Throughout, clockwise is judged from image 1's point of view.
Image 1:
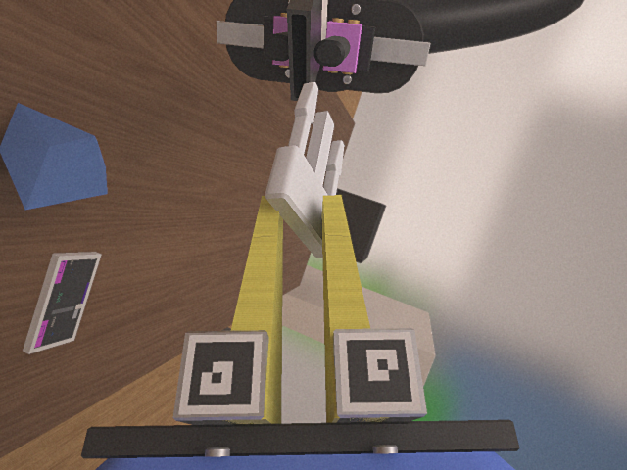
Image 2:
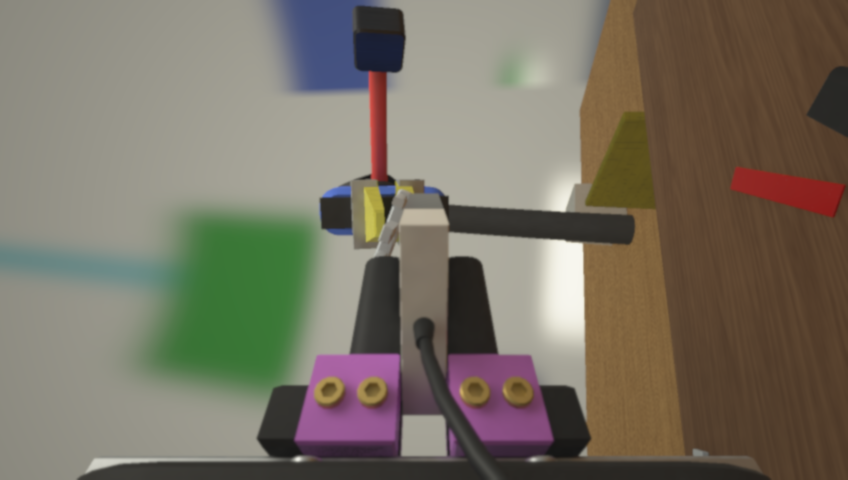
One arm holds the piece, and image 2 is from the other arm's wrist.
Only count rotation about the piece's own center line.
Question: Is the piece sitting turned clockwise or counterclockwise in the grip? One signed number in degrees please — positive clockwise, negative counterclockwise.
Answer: -22

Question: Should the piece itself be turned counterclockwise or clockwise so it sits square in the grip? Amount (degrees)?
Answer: Clockwise, 22 deg
